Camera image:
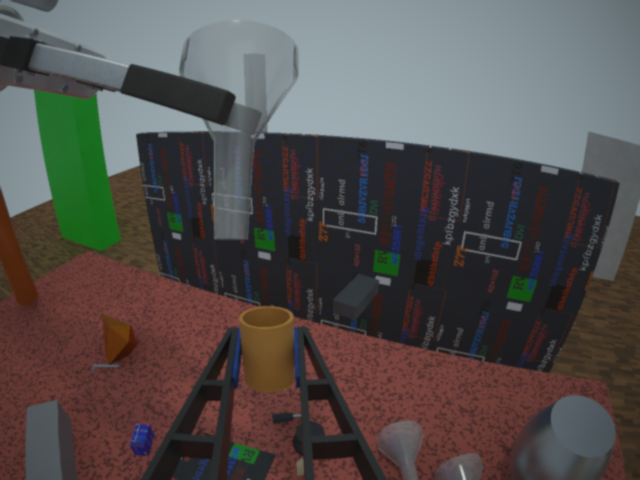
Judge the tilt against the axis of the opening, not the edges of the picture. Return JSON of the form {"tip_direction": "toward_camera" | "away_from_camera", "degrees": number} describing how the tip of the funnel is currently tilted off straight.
{"tip_direction": "toward_camera", "degrees": 14}

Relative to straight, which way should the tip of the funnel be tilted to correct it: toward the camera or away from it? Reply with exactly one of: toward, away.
away

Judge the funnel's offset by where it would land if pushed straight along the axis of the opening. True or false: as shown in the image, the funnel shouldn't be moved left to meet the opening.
True

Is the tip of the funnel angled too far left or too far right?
Too far left

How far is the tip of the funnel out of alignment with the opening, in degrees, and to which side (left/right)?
3 degrees, left
